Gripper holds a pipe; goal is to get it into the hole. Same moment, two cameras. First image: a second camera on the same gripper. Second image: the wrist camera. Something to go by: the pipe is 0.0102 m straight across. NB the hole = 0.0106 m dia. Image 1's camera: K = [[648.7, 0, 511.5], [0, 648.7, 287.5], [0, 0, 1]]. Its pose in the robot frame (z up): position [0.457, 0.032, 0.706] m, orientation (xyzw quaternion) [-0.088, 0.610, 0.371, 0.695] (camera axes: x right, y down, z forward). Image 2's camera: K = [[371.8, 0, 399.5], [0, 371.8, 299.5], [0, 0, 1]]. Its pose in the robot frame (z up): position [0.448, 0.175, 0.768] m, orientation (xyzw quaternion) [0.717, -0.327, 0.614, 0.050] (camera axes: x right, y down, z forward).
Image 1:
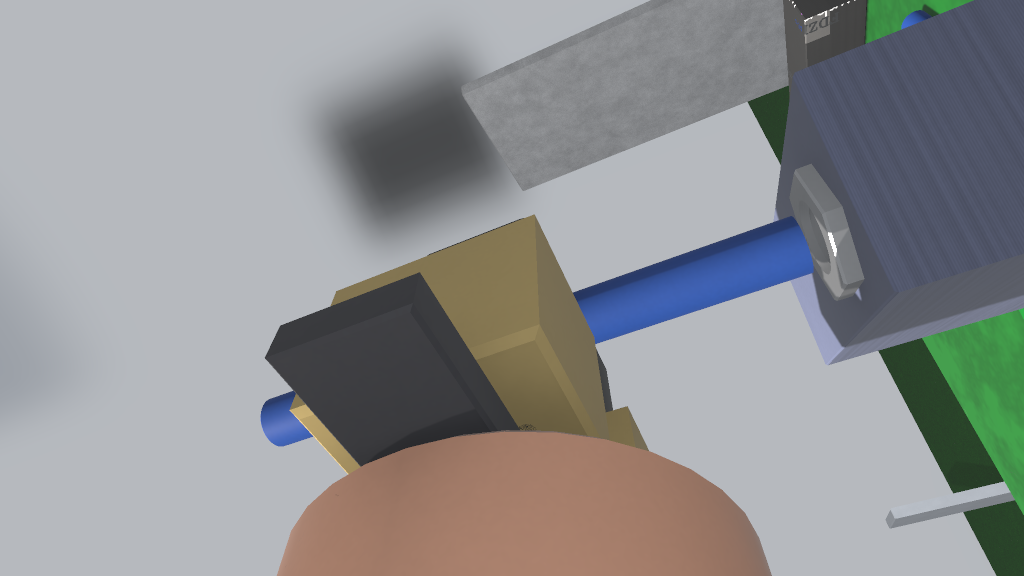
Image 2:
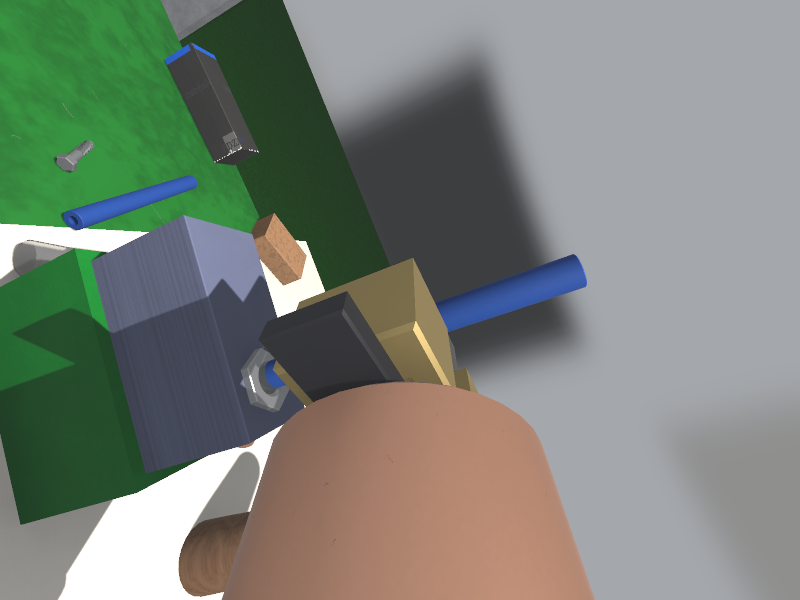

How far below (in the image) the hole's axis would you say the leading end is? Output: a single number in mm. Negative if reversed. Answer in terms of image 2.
-1.2
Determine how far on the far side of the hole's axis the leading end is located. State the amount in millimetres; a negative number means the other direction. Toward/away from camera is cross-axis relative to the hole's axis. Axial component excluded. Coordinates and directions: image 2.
-0.1
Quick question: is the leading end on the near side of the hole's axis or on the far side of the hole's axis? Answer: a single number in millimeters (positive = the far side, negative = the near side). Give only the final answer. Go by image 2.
-0.1
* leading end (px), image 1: (801, 244)
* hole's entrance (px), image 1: (814, 237)
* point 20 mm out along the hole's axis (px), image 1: (695, 277)
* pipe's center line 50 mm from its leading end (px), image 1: (527, 337)
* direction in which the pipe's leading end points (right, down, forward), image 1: [0.91, -0.33, -0.24]
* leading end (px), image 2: (274, 374)
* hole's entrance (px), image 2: (270, 378)
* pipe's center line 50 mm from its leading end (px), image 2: (401, 330)
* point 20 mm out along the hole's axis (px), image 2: (318, 362)
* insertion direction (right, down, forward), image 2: [-0.91, 0.33, 0.24]
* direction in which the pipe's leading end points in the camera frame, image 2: [-0.91, 0.33, 0.24]
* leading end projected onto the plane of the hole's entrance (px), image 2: (269, 375)
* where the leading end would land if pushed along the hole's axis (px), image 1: (813, 240)
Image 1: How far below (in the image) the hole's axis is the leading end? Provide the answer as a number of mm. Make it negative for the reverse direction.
0.4
